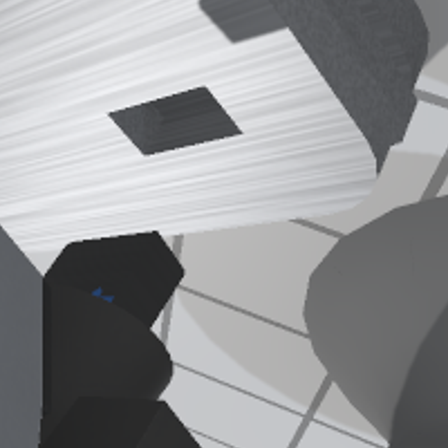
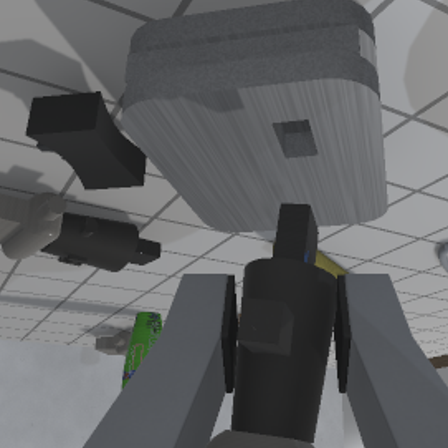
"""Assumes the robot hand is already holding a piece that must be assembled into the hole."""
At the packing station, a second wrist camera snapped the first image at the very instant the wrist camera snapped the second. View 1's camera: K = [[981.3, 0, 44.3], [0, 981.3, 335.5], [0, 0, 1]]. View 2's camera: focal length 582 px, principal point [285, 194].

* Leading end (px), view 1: [126, 255]
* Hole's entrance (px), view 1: [172, 123]
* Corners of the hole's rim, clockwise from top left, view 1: [106, 113], [205, 85], [243, 133], [144, 156]
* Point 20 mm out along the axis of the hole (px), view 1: [111, 240]
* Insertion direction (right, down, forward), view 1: [0.43, -0.82, 0.38]
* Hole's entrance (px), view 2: [296, 140]
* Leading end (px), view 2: [300, 216]
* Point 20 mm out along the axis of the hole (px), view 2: [297, 214]
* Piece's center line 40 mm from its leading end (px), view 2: [277, 400]
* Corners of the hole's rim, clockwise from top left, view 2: [271, 123], [308, 119], [318, 155], [285, 158]
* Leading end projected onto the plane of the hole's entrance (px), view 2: [299, 134]
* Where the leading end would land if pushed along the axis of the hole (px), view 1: [191, 125]
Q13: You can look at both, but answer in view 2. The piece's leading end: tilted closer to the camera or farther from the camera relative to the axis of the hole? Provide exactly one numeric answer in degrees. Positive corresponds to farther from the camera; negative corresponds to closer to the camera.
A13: -1
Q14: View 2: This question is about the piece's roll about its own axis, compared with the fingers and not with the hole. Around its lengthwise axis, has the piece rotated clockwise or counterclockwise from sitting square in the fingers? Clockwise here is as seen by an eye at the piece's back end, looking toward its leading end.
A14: Counterclockwise
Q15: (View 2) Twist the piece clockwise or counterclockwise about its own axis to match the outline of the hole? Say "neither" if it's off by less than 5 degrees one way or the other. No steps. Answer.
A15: neither
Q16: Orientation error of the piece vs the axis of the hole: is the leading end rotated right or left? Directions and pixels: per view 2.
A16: Right
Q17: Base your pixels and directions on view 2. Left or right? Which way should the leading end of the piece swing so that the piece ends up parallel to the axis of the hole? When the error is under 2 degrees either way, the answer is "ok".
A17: Left
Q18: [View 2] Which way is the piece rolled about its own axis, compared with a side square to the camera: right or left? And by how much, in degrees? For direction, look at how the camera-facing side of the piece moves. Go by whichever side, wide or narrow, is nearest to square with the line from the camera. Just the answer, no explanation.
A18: Left, 11 degrees
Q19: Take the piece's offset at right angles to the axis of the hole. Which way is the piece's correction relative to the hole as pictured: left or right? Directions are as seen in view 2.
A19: Left
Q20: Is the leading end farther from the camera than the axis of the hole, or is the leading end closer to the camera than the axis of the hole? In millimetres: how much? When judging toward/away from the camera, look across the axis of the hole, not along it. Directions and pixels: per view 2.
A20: Closer, 2.7 mm
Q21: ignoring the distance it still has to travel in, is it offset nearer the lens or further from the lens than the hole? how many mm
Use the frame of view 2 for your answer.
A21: nearer the lens, 2.7 mm
